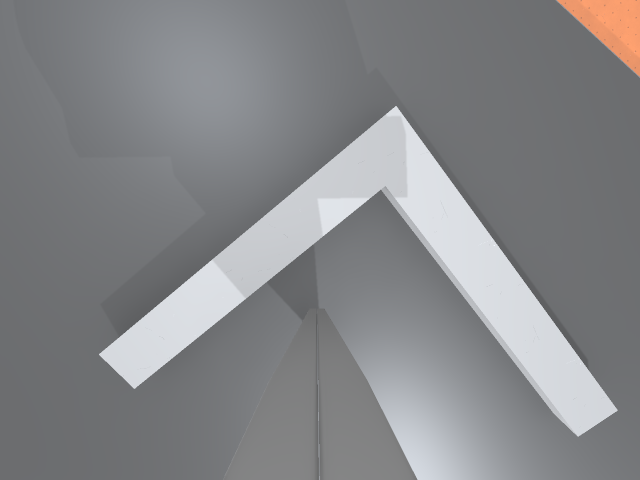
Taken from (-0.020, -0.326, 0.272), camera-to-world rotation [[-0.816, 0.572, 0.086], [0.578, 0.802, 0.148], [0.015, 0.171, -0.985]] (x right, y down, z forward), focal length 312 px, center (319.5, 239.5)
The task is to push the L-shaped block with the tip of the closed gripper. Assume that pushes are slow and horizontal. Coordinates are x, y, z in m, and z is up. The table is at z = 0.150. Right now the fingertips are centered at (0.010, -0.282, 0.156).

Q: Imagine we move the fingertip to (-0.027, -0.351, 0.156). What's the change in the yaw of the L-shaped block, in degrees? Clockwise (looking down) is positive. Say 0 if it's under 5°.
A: 22

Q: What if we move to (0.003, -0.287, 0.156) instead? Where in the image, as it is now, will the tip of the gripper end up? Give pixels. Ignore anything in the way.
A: (325, 303)
